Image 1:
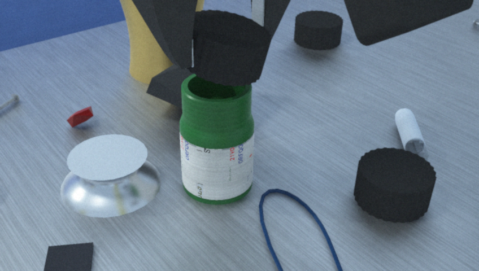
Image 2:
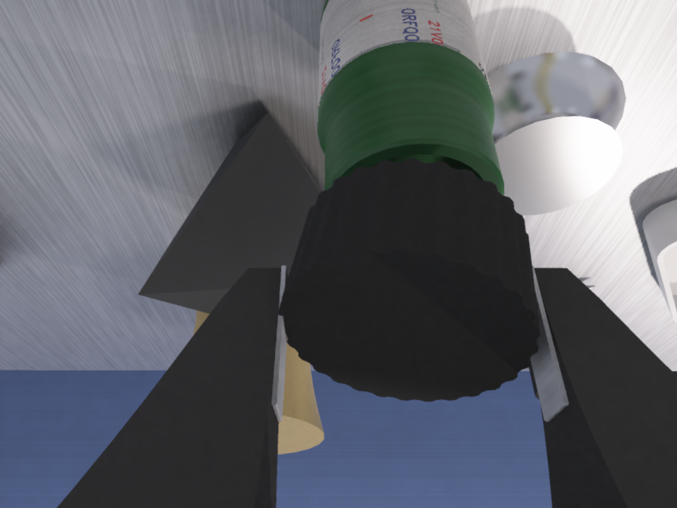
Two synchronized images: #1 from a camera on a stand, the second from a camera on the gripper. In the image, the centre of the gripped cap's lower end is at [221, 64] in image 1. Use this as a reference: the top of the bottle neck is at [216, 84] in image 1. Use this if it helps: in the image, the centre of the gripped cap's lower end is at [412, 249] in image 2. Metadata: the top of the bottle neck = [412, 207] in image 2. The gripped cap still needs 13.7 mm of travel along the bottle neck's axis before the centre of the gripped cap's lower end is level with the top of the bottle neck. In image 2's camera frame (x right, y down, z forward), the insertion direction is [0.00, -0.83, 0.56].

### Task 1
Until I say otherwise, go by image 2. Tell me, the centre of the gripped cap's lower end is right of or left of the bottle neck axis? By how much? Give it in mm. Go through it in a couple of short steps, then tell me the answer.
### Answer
Leading end at [412, 249], bottle neck at [412, 207]
Gap along the axis ≈ 13.7 mm
Pushed straight on, it lands at [407, 200]
Its miss has a component of 5.0 px left
Scale that way ≈ 4.34 px/mm
Offset = 5.0 / 4.34 = 1.2 mm
Answer: left, 1.2 mm
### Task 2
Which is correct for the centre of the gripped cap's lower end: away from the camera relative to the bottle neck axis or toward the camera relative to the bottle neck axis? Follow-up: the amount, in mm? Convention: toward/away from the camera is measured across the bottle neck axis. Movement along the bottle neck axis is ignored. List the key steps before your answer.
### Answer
Image 2: leading end at [412, 249], bottle neck at [412, 207]
Image 1: leading end at [221, 64], bottle neck at [216, 84]
Let g be the gap along the axis, d the offset away from image 2's camera, and s the offset to the right in image 2
s ≈ -1.1 mm
In image 2 it looks 8.9 mm out along the axis: 0.78 g + 0.63 d = 8.9
In image 1 it looks 2.8 mm across the axis (right is positive): -0.73 d - 0.68 s = 2.8
Solving: g = 13.7 mm, d = -2.8 mm
Answer: toward, 2.8 mm
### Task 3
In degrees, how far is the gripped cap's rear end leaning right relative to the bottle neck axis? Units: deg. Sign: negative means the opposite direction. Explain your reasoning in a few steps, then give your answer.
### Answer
Leading end at [412, 249]
20 mm back along its center line: [404, 324]
If it were straight, that would be at [420, 333]
The difference has a component of 14.7 px left
At about 5.27 px/mm, that's 14.7 / 5.27 = 2.8 mm
Its rear end leans asin(2.8 / 20) = 8° that way, so its leading end points right
Answer: -8
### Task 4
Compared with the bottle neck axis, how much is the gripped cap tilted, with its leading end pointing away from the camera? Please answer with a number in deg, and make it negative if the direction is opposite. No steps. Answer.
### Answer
10
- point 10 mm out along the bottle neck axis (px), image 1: [216, 69]
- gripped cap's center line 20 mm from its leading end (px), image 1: [229, 33]
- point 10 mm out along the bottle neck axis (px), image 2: [416, 241]
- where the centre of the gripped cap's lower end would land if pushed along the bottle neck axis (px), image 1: [221, 85]
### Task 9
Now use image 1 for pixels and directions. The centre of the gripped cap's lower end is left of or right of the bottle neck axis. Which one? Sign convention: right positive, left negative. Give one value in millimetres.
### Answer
2.8
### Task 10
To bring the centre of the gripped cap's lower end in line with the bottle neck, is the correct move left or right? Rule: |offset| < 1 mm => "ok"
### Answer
left
